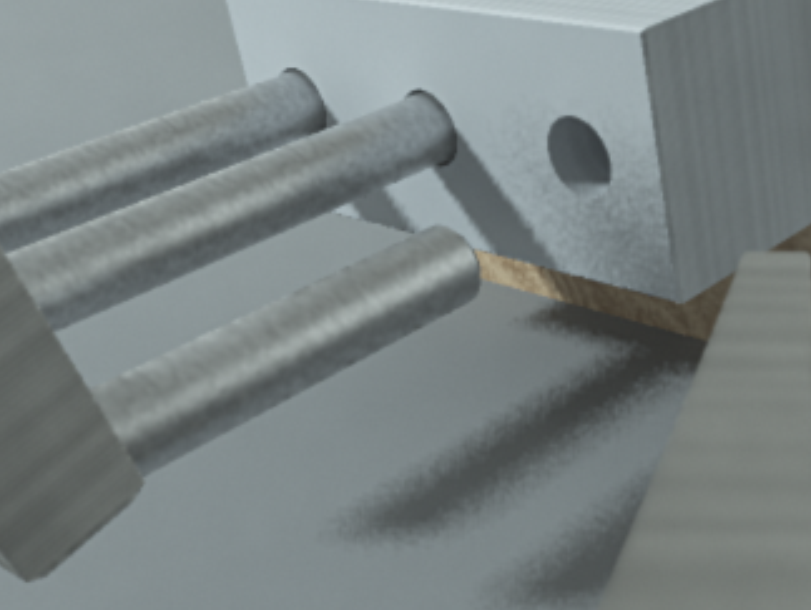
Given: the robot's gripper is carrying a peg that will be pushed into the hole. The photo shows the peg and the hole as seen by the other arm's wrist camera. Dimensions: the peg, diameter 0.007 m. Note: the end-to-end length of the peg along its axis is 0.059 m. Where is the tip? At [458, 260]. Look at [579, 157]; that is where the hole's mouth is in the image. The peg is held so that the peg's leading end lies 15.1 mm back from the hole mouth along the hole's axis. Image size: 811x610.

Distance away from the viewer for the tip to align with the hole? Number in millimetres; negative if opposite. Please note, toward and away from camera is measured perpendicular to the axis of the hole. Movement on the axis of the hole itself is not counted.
-1.9

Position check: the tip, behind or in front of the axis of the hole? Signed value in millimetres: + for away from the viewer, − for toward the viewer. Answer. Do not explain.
1.9

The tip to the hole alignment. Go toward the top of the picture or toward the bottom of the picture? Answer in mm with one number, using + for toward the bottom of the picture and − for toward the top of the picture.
-3.3

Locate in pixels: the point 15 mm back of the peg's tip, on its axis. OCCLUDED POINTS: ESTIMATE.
[309, 335]

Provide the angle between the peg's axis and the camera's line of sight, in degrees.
56

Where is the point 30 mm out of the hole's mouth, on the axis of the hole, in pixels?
[300, 290]

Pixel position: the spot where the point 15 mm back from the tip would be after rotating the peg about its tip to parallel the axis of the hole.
[309, 335]

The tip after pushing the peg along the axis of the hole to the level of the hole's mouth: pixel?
[584, 196]
